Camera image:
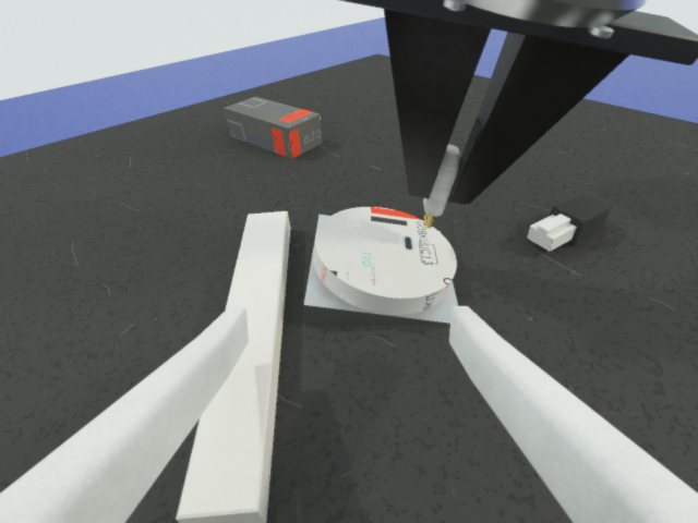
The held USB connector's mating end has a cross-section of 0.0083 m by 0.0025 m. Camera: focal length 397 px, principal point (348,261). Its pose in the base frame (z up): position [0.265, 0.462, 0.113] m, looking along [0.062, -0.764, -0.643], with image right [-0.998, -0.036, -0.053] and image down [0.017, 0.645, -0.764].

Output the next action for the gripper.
Shift the held USB connector 5 mm left and 2 mm toward the camera. Then push it straight in.
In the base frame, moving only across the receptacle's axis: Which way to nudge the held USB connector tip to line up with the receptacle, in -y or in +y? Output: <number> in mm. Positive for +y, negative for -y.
0
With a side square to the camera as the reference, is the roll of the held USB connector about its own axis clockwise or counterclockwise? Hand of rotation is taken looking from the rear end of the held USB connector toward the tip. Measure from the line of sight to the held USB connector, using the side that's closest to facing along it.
counterclockwise
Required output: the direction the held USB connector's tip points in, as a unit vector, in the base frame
[0.20, 0.00, -0.98]
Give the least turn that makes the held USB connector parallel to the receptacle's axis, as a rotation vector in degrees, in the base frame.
[0, 0, 0]
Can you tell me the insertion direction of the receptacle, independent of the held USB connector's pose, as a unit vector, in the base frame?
[0.20, 0.00, -0.98]
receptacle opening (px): (408,243)
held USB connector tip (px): (427,222)
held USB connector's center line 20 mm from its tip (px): (442,178)
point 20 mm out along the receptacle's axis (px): (420,202)
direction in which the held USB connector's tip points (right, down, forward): [-0.15, 0.75, 0.64]
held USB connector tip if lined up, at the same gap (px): (414,221)
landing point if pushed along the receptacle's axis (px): (420,244)
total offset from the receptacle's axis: 5 mm
